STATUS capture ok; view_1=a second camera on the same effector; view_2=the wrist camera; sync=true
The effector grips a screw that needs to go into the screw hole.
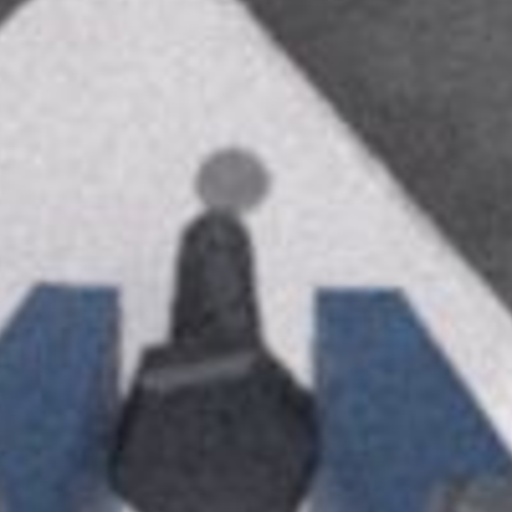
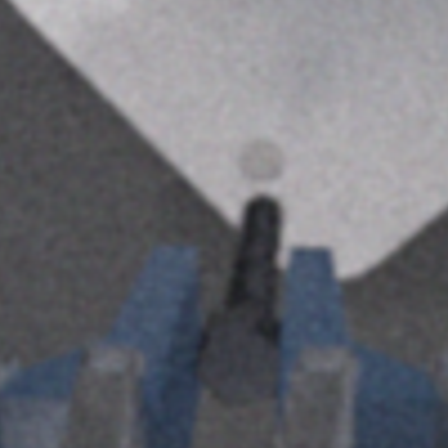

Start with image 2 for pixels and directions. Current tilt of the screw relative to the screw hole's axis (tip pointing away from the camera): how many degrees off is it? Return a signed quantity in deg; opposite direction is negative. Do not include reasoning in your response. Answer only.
-1
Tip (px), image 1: (215, 245)
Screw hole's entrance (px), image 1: (232, 183)
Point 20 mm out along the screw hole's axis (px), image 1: (234, 223)
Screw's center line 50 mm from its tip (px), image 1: (214, 431)
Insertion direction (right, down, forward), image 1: [0.00, -0.25, 0.97]
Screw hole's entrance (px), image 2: (260, 160)
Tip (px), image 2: (263, 212)
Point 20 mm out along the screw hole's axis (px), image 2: (255, 194)
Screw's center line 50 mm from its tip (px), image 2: (243, 348)
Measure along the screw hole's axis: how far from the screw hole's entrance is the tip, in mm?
Can't tell exactly at this size: roughly 16 to 40 mm. A closer look would settle it.
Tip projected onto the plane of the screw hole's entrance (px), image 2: (270, 160)
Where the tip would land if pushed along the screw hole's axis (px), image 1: (216, 183)
